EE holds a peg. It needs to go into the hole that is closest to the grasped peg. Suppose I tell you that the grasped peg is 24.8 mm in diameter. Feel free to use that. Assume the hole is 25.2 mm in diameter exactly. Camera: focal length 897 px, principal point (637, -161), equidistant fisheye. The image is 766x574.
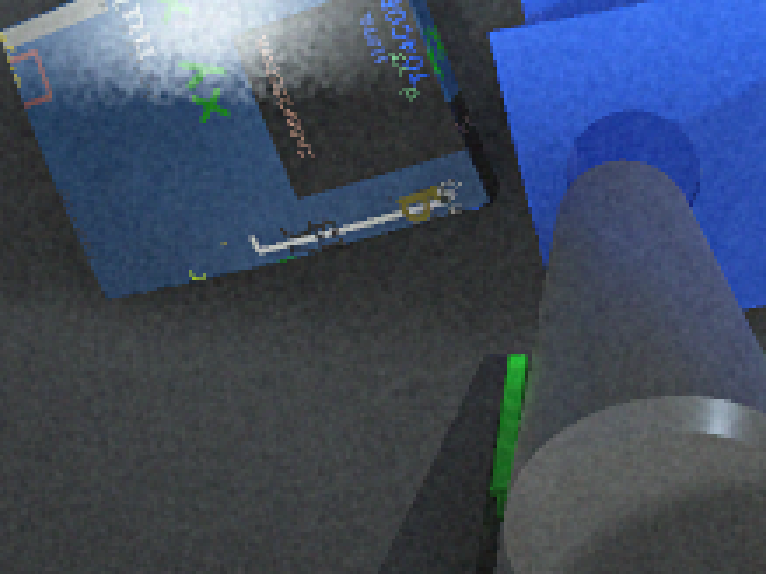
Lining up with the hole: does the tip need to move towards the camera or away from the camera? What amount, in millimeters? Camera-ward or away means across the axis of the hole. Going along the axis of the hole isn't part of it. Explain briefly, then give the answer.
Tip at (623, 222), hole at (632, 174)
Gap along the axis ≈ 2.9 mm
Pushed straight in, it lands at (623, 216)
Its miss has a component of 42.8 px away from the camera
Scale that way ≈ 4.89 px/mm
Offset = 42.8 / 4.89 = 8.8 mm
Final answer: Towards, 8.8 mm

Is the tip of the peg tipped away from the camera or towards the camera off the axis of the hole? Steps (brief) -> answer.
If it were straight, the peg would be seen about 22° from end-on
It's seen about 14° from end-on
Its tail end leans 22 - 14 = 8° towards the camera, so its tip points away from the camera
Final answer: Away

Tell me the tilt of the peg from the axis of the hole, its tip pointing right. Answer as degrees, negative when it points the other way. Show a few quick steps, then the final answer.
Tip at (623, 222)
50 mm back along its center line: (635, 309)
If it were straight, that would be at (615, 357)
The difference has a component of 18.3 px right
At about 7.58 px/mm, that's 18.3 / 7.58 = 2.4 mm
Its tail end leans asin(2.4 / 50) = 3° that way, so its tip points left
Final answer: -3

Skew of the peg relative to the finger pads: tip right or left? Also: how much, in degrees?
Left, 3°

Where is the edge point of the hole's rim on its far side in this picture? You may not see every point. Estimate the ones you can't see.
(629, 235)

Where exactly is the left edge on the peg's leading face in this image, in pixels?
(567, 219)

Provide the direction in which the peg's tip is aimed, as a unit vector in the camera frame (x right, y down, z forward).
[-0.05, 0.19, 0.98]

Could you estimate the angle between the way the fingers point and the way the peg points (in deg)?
30°

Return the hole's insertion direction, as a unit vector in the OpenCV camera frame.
[0.01, 0.04, 1.00]

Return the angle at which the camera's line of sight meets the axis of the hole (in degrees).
19°
